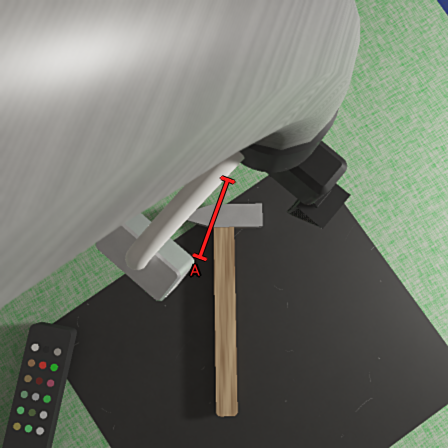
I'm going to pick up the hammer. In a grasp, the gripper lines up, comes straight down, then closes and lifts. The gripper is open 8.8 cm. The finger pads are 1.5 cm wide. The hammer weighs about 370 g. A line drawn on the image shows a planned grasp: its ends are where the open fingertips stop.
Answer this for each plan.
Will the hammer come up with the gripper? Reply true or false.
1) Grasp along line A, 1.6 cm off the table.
true
